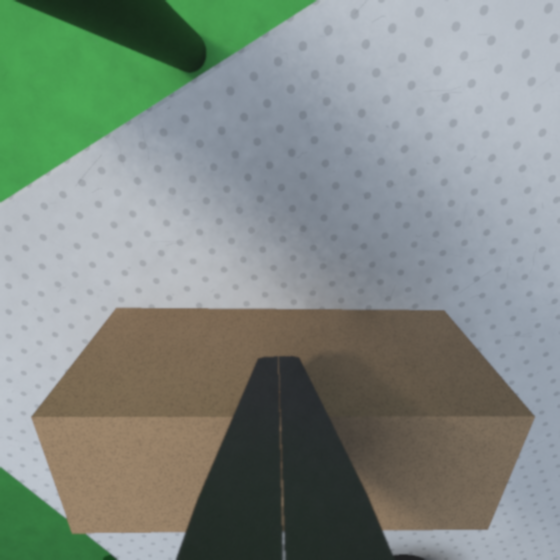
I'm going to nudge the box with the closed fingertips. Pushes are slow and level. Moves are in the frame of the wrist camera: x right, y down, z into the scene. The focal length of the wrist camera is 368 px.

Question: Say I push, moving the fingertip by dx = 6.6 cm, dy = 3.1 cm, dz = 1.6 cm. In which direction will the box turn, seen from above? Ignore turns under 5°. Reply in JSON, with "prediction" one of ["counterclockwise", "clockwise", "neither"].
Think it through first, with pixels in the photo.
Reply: The push goes from (278, 360) to (430, 424).
In the photo, it goes mostly right.
The center of mass is at (282, 407). Projected to the push's height, it's at (284, 454).
The push's line passes above the center of mass.
Pushing right, above the center of mass, turns it clockwise.
Answer: {"prediction": "clockwise"}

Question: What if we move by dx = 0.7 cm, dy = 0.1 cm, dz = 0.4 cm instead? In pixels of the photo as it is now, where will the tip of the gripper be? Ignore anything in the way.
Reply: (294, 361)

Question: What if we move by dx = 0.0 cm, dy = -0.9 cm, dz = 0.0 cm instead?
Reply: (278, 335)

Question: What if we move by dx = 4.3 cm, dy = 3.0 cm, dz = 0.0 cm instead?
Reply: (388, 436)
